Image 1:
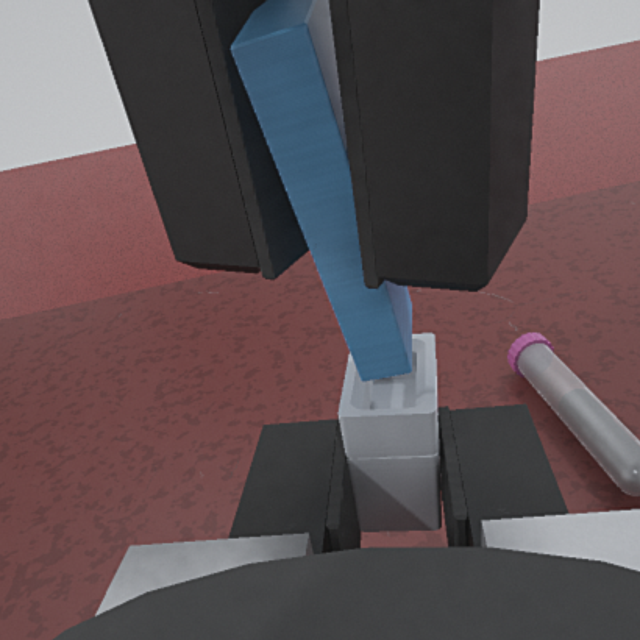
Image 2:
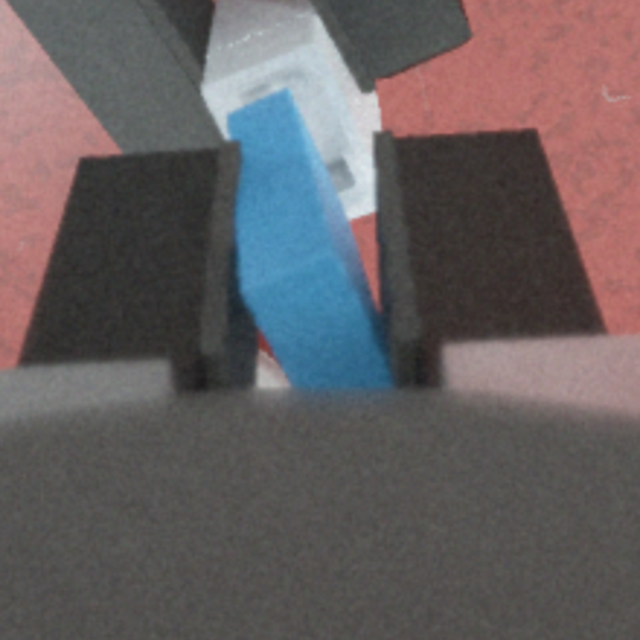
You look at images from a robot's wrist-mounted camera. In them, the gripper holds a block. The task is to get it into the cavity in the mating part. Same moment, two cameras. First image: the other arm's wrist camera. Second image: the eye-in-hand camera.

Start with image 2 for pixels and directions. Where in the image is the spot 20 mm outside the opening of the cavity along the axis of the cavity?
[298, 244]

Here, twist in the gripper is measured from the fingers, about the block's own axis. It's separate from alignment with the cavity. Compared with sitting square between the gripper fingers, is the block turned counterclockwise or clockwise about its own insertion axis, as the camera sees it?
Counterclockwise

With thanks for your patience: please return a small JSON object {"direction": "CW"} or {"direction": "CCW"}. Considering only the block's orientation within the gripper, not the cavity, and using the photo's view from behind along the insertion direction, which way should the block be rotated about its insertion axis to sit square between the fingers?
{"direction": "CW"}

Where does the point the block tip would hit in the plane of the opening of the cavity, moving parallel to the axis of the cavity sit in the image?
[287, 133]

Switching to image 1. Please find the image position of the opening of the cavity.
[390, 371]

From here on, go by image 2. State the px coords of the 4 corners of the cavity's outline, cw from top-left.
[235, 101], [302, 75], [358, 193], [295, 215]

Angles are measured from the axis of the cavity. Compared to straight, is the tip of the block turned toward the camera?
No

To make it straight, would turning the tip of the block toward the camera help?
Yes

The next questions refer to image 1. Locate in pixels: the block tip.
[388, 342]

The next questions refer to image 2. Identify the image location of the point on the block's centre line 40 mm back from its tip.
[324, 332]

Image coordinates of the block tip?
[286, 164]

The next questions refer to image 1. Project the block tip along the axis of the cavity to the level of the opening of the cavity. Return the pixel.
[392, 379]

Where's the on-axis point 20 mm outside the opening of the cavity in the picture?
[377, 256]

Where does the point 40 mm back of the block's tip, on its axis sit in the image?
[294, 55]

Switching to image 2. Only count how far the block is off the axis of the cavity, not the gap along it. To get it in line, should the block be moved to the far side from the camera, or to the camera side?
To the far side from the camera, 2.0 mm.

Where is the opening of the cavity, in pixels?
[298, 148]

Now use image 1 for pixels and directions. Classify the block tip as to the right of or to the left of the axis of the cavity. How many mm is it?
Right, 0.2 mm

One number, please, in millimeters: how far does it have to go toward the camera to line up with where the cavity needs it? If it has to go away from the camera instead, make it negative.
-2.5 mm

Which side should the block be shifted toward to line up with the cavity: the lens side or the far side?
the far side
